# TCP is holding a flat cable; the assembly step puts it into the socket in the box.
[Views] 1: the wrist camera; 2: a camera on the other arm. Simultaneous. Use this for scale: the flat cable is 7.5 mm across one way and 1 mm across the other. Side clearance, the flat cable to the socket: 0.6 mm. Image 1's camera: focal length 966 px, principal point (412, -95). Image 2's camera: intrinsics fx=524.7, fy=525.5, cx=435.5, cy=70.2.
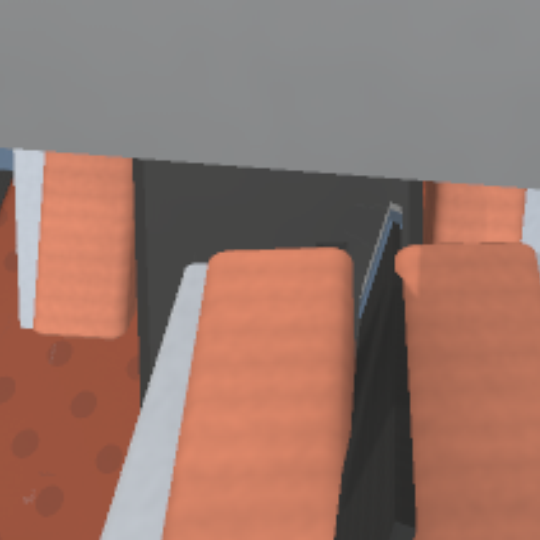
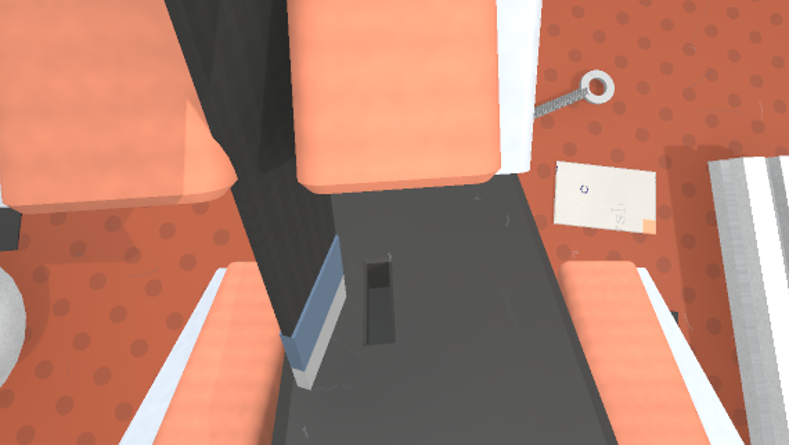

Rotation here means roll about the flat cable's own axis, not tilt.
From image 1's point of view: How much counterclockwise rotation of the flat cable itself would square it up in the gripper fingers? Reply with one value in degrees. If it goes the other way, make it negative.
20
